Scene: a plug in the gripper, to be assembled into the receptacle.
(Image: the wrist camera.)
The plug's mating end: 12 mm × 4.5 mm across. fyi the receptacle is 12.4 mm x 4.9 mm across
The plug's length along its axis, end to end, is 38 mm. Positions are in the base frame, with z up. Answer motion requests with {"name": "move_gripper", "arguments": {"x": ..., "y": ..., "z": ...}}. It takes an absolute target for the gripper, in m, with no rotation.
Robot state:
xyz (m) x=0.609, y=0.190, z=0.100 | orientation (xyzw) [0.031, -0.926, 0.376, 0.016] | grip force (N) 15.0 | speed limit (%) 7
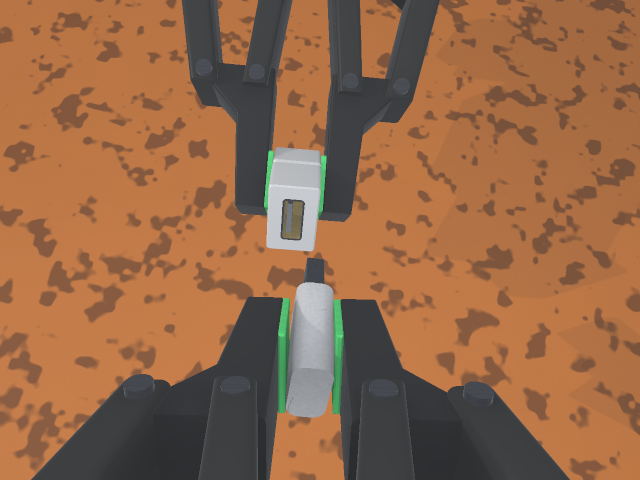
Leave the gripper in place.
{"name": "move_gripper", "arguments": {"x": 0.609, "y": 0.190, "z": 0.100}}

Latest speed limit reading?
7%
